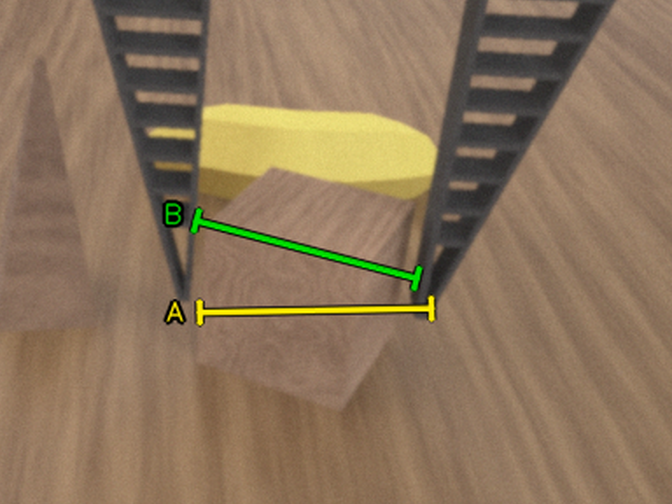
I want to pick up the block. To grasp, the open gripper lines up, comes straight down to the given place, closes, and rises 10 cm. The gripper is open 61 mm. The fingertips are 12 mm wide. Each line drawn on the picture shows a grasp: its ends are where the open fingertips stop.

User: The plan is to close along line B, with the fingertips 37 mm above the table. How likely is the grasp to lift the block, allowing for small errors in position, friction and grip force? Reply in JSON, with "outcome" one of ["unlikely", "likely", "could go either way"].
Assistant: {"outcome": "likely"}
